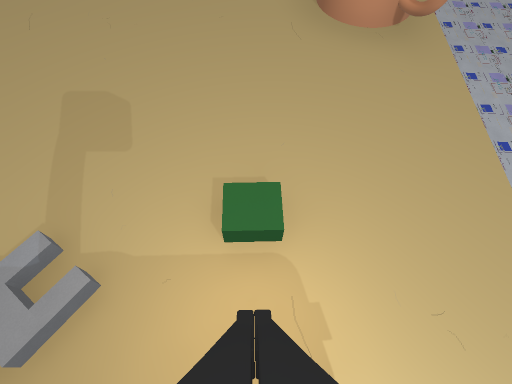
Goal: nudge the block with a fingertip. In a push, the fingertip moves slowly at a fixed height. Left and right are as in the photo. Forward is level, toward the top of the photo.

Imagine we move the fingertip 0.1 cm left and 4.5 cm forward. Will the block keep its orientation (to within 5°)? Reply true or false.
true

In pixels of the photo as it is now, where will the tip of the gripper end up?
(252, 227)
